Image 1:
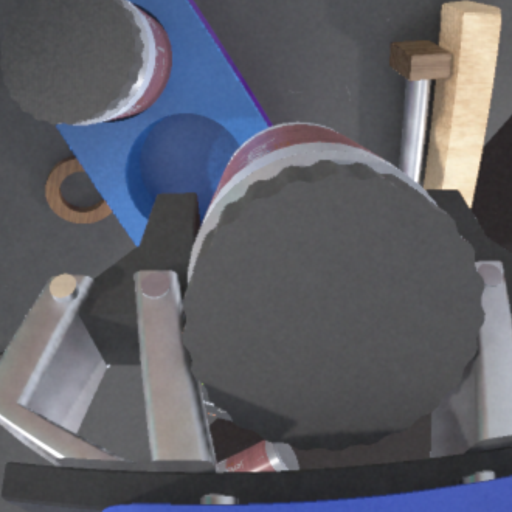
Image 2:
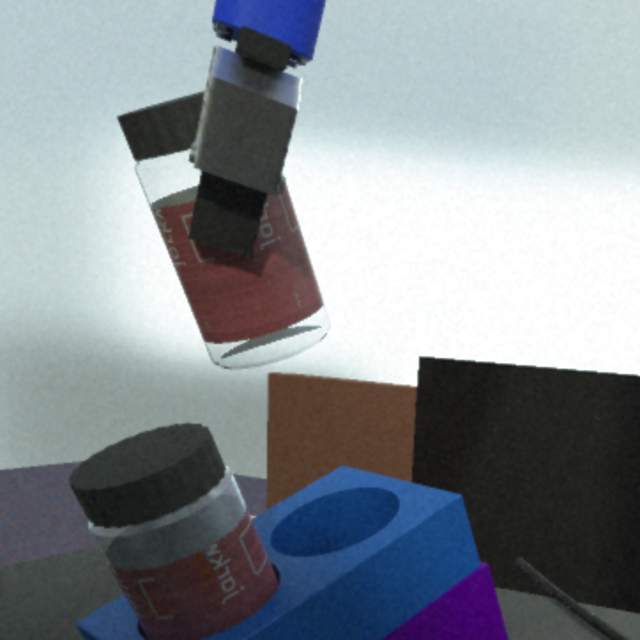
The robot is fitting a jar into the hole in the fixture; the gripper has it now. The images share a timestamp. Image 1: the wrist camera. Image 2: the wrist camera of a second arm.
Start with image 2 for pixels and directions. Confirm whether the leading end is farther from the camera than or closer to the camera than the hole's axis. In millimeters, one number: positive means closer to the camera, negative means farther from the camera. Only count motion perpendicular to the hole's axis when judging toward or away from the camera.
-37.3
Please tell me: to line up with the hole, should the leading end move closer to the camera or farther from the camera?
Closer
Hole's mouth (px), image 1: [185, 174]
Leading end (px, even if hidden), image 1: [298, 200]
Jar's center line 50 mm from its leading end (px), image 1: [317, 261]
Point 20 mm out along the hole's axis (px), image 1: [177, 184]
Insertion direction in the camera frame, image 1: [-0.03, -0.30, 0.95]
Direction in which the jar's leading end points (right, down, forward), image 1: [-0.01, -0.31, 0.95]
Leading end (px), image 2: [273, 346]
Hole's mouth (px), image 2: [335, 520]
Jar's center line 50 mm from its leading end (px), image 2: [218, 194]
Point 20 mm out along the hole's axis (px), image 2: [315, 468]
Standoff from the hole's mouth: 52.5 mm
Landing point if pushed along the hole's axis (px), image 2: [322, 480]
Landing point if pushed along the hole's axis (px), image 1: [285, 170]
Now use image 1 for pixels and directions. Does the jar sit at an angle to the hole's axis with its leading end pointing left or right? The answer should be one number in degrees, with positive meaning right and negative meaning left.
1
